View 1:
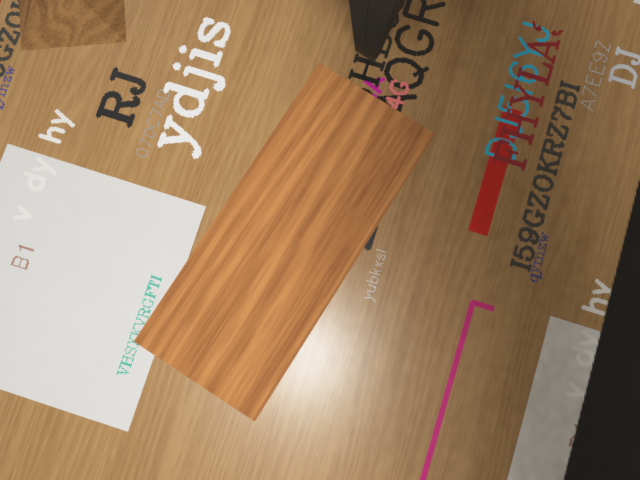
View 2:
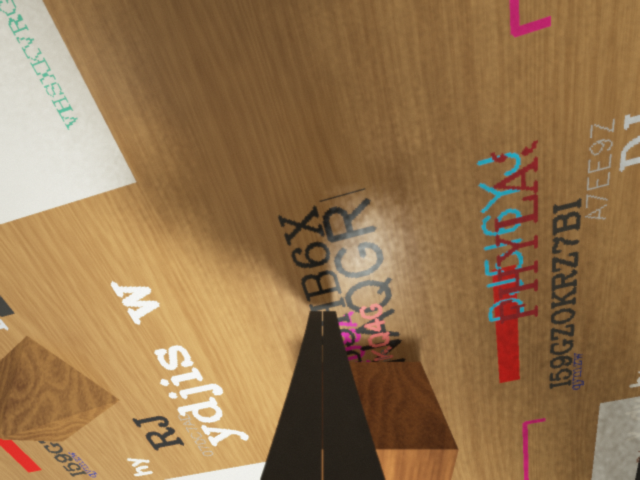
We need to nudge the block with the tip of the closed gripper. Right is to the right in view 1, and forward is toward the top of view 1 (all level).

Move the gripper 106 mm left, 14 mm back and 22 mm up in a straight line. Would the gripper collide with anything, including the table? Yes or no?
No
